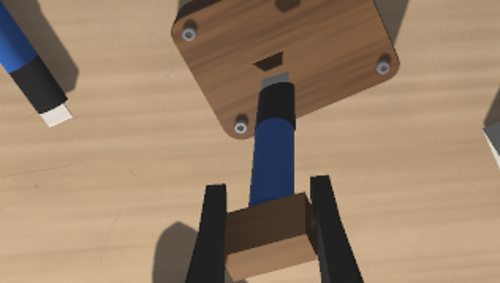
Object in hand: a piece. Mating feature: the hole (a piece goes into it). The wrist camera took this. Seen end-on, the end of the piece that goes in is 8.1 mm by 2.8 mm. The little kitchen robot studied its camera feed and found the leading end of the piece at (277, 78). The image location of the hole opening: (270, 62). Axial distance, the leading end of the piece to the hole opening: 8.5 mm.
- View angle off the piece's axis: 35°
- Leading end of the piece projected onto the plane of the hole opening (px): (276, 64)
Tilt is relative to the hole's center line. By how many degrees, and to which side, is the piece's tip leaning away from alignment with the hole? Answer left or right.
3 degrees, right
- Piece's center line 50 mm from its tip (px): (270, 232)
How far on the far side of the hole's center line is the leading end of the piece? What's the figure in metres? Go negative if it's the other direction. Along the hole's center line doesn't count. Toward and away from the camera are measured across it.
0.001
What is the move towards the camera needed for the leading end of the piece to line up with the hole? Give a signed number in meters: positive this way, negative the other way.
0.001
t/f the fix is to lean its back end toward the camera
true
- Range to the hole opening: 16.2 cm
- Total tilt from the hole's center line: 6°
